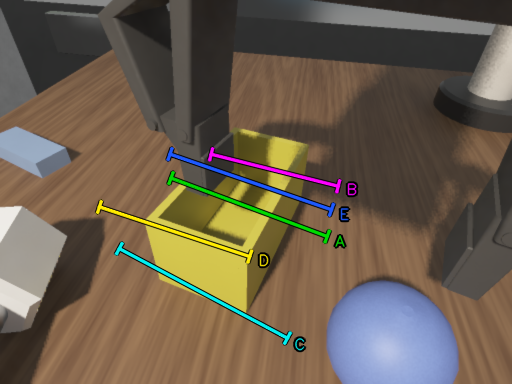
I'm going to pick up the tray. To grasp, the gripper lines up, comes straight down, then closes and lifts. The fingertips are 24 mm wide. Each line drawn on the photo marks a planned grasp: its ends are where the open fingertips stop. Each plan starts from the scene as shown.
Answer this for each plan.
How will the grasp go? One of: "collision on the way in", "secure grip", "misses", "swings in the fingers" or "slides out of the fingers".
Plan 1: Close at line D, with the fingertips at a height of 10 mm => collision on the way in
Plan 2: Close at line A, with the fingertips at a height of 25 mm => secure grip
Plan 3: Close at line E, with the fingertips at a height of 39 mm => secure grip
